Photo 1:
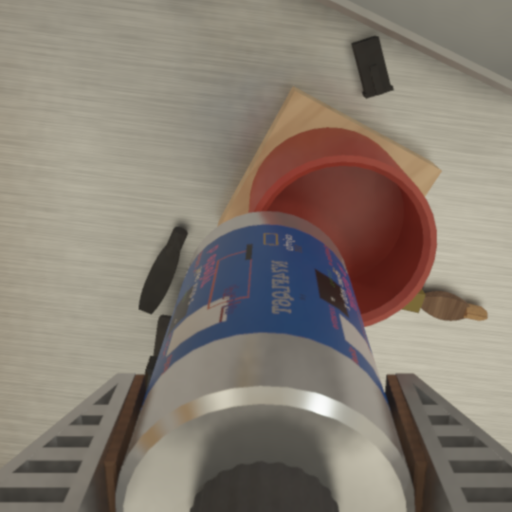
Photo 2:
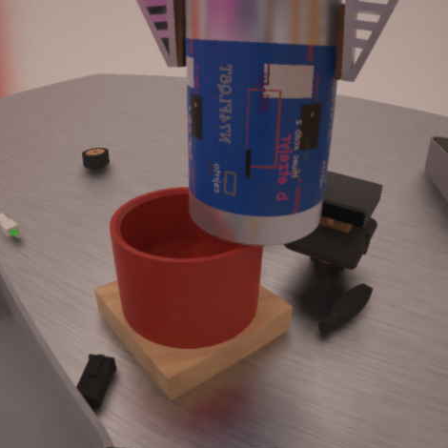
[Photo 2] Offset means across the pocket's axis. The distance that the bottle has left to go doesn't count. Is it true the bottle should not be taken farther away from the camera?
Yes
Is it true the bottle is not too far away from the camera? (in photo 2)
No
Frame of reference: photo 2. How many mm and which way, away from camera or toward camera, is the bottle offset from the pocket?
2.7 mm away from the camera.
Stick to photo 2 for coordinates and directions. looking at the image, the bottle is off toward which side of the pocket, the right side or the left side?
the right side
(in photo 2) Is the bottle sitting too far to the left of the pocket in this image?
No
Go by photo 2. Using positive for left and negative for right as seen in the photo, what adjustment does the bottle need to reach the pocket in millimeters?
+28.8 mm
